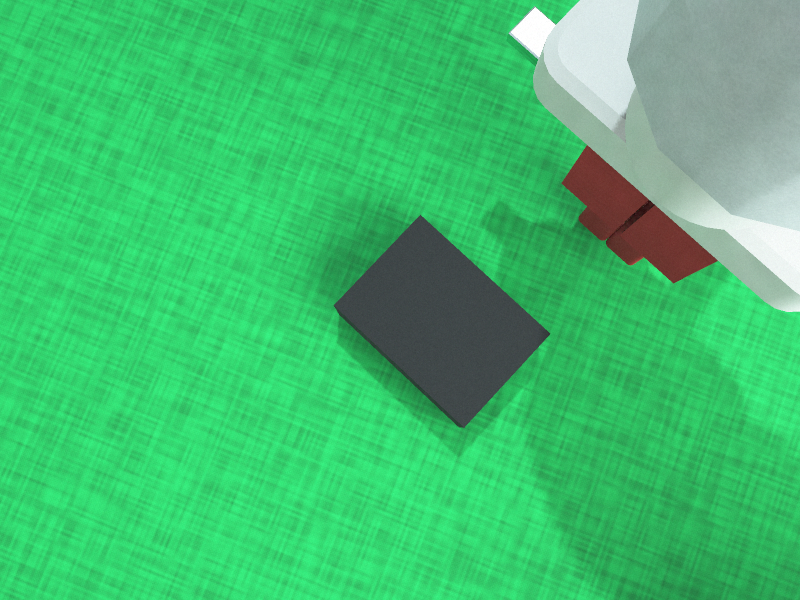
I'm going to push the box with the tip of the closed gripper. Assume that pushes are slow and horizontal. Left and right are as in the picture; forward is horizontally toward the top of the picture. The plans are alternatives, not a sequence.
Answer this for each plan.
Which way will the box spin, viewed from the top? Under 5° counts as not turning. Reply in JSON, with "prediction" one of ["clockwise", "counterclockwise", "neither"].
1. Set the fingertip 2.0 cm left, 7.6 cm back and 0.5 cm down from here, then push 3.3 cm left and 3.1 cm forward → {"prediction": "neither"}
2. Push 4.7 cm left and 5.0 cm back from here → {"prediction": "clockwise"}
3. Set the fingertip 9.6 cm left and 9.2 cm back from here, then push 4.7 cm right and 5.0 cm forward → {"prediction": "counterclockwise"}
